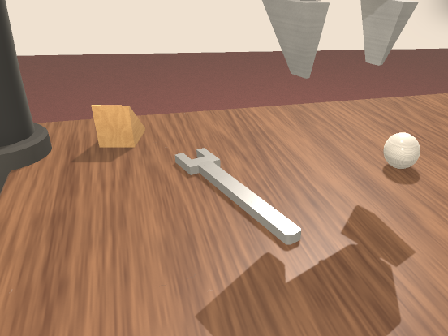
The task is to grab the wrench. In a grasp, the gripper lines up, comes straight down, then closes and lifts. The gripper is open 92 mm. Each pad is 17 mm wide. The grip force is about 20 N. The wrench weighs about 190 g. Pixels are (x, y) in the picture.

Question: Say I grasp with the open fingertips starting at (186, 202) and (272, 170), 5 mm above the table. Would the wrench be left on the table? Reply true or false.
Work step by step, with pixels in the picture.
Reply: Way in: clear.
The fingers overlap it by 3 mm from their tips.
Width at the pads: 15 mm
Once gripped, the pads press on it head-on.
Weight: about 190 g
Center of mass: (229, 186), 2 mm horizontally from the middle of where it's gripped
The pads can hold that.
Answer: false
